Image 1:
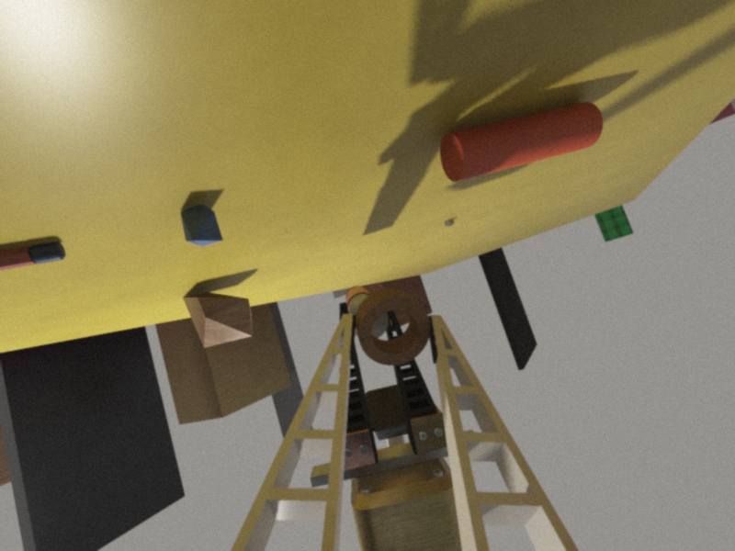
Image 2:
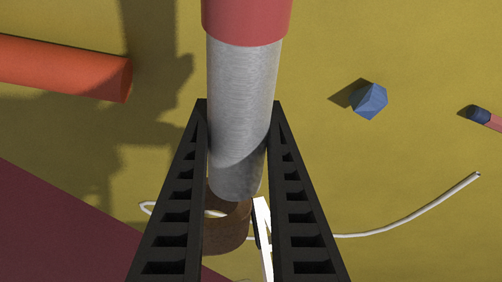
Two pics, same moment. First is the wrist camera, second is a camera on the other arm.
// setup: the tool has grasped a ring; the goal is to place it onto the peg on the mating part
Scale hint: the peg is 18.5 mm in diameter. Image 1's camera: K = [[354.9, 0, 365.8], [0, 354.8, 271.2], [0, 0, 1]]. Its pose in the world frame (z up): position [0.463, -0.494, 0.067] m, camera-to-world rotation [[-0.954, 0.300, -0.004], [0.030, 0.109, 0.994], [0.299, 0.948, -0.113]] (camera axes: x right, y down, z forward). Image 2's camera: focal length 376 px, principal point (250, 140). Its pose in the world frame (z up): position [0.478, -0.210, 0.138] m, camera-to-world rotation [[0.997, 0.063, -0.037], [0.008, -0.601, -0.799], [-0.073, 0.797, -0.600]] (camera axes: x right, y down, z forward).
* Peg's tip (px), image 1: (369, 321)
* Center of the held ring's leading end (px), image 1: (388, 320)
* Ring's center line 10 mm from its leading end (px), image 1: (393, 329)
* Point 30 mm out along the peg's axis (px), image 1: (374, 331)
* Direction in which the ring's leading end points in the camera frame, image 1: [-0.15, -0.25, 0.96]
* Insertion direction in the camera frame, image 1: [-0.06, 0.00, 1.00]
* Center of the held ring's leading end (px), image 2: (212, 200)
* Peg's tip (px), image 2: (234, 179)
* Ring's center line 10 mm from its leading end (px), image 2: (211, 220)
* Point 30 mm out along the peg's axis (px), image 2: (231, 225)
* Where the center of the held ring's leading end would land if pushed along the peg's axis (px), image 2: (212, 177)
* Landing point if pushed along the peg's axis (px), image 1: (384, 316)
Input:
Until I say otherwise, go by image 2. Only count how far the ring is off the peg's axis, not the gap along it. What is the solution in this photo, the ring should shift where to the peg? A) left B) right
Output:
B
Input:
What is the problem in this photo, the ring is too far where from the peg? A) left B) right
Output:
A
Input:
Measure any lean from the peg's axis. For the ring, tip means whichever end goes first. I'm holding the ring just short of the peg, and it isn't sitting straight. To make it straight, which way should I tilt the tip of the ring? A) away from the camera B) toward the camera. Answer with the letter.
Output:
B
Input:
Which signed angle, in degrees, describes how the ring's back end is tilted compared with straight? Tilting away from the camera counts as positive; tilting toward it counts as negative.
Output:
-15°
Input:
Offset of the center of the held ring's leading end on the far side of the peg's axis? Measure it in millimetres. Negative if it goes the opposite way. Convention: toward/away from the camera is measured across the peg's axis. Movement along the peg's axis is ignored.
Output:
0.6
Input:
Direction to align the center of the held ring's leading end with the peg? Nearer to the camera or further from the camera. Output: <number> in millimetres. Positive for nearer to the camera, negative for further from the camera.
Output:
0.6
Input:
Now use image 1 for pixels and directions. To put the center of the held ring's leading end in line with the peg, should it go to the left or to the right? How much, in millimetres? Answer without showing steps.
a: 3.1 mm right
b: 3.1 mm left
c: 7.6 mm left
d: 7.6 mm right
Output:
c
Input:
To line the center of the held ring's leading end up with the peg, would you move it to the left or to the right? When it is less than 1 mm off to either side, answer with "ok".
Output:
Left
